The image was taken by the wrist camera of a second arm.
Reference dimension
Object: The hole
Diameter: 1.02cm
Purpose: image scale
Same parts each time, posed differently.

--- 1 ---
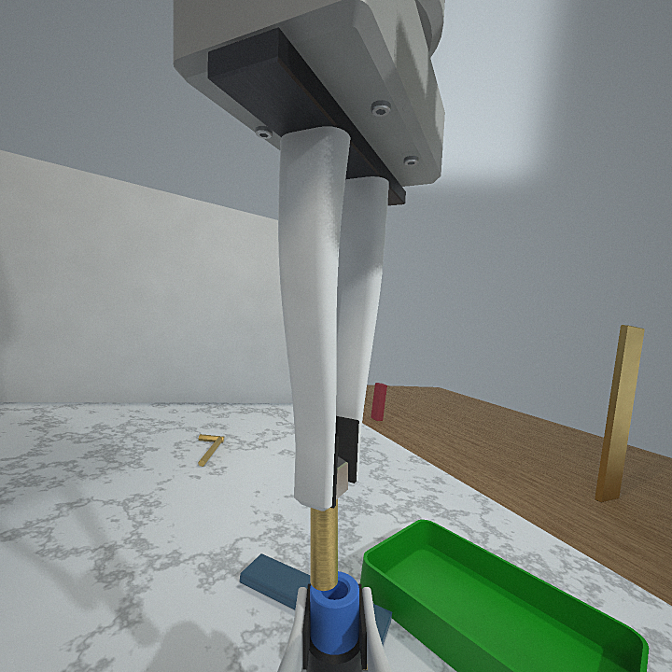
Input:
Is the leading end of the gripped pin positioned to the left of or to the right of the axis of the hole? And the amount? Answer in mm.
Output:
Left, 4 mm
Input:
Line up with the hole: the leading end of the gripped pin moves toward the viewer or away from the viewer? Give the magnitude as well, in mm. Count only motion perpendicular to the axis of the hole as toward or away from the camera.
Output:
Away, 9 mm
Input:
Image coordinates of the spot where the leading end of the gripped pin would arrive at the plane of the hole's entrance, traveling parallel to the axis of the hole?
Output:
[324, 606]

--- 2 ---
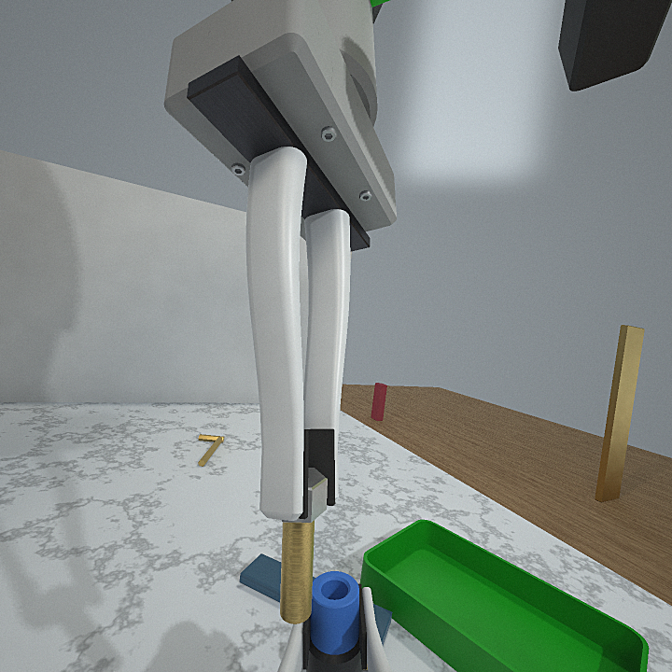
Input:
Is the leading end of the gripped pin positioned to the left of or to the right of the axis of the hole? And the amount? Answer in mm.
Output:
Left, 13 mm
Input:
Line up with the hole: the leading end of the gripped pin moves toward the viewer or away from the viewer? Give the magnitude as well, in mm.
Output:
Away, 23 mm
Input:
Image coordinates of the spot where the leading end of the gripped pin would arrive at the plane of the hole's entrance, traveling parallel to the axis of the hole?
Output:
[295, 645]

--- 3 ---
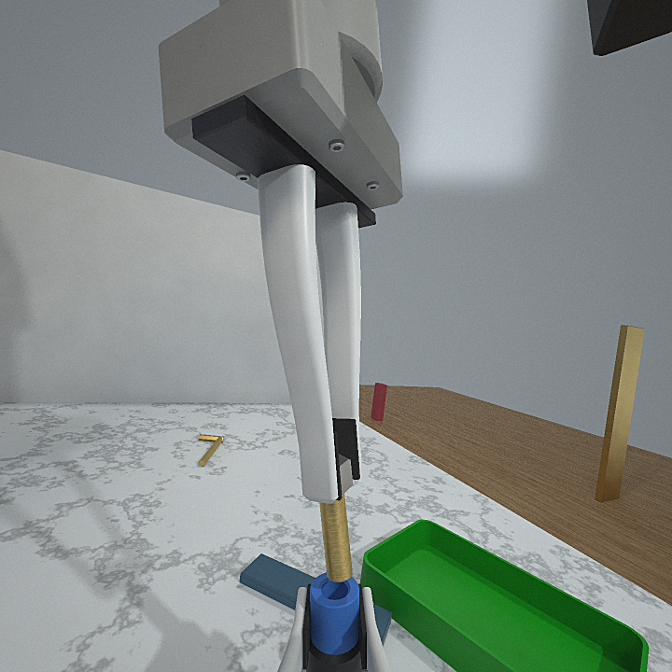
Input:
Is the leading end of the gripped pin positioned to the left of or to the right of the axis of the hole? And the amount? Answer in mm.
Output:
Right, 2 mm
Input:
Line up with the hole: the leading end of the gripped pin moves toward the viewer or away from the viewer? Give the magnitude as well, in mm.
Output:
Away, 1 mm
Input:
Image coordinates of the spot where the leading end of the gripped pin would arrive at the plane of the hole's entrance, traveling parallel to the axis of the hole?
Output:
[339, 589]

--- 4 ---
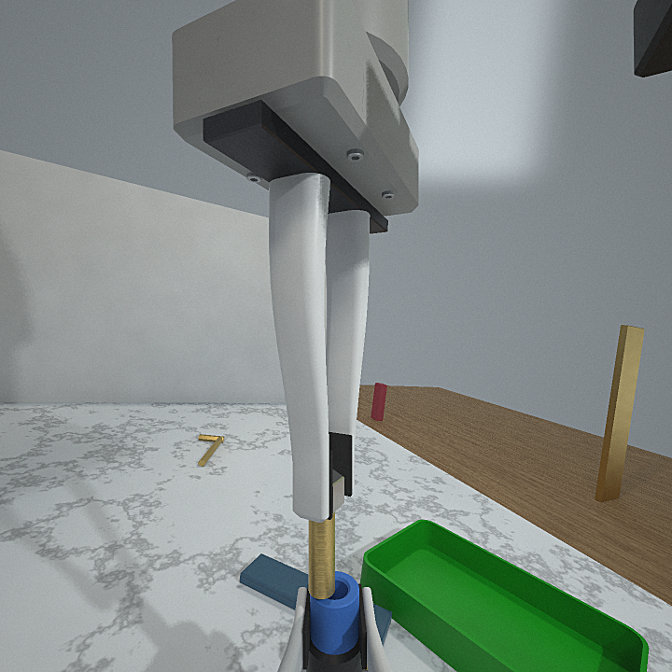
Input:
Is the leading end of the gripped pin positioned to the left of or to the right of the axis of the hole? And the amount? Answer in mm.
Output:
Left, 5 mm
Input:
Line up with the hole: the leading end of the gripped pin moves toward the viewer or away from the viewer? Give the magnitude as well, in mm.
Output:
Away, 3 mm
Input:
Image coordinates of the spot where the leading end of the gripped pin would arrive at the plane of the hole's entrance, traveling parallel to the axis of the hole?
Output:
[321, 593]

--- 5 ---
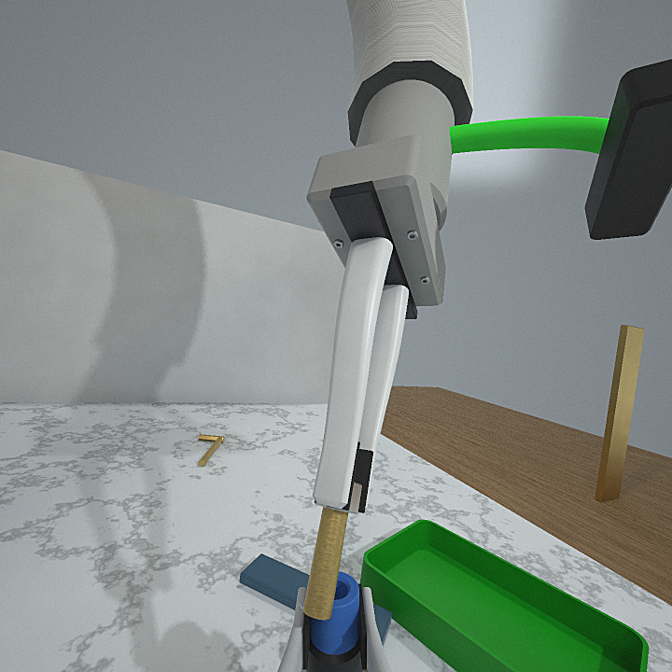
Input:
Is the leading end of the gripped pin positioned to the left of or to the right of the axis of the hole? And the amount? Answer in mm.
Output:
Left, 6 mm
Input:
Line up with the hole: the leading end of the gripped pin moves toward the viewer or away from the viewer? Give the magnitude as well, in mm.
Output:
Away, 15 mm
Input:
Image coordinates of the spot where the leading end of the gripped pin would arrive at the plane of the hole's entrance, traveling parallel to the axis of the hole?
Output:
[316, 621]

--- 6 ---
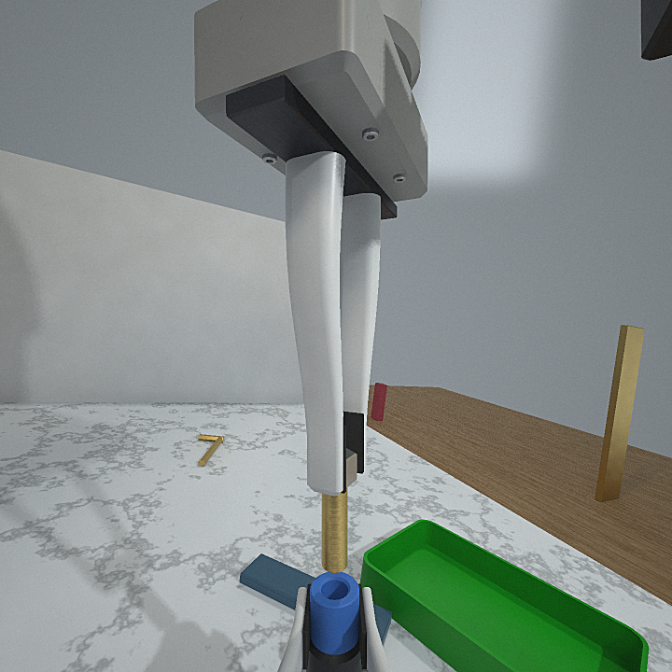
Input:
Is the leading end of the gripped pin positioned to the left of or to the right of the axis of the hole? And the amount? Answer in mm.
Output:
0 mm
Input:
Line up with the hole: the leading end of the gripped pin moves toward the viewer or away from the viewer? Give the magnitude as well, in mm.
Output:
0 mm
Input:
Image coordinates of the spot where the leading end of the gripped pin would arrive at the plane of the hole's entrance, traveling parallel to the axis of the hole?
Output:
[334, 587]

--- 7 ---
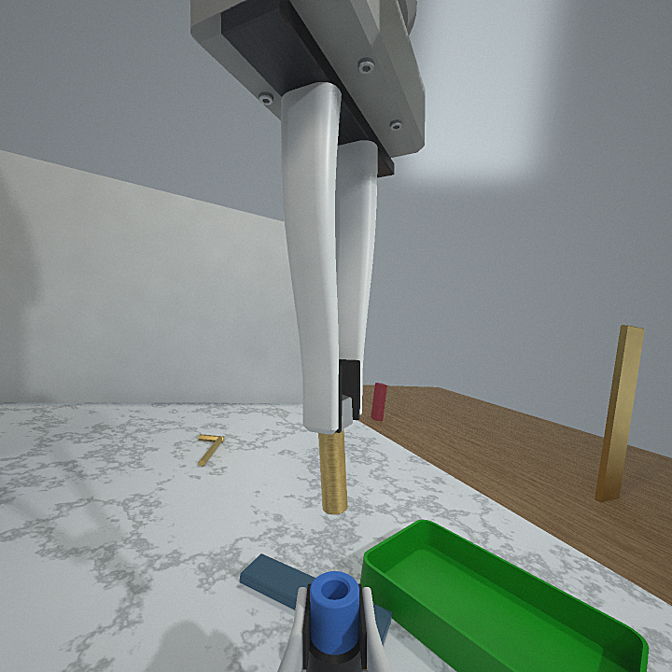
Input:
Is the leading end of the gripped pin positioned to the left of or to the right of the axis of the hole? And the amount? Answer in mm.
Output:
0 mm
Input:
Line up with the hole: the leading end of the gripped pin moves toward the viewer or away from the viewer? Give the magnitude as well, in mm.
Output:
Toward, 2 mm
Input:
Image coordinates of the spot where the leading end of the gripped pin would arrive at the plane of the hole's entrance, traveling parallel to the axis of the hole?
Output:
[335, 583]

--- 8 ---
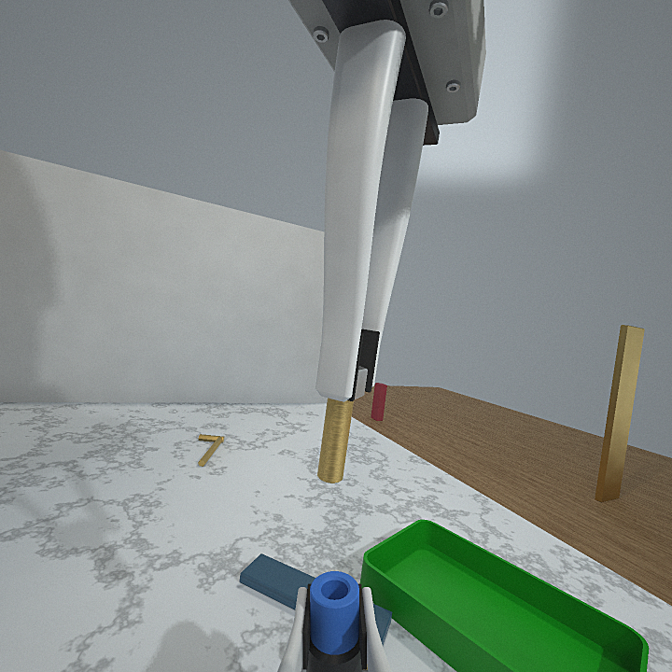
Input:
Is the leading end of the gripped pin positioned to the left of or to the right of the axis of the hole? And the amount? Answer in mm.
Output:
Left, 2 mm
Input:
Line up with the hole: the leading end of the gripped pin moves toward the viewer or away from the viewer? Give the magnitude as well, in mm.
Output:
0 mm
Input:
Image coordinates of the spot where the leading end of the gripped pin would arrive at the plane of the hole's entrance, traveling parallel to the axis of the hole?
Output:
[330, 587]
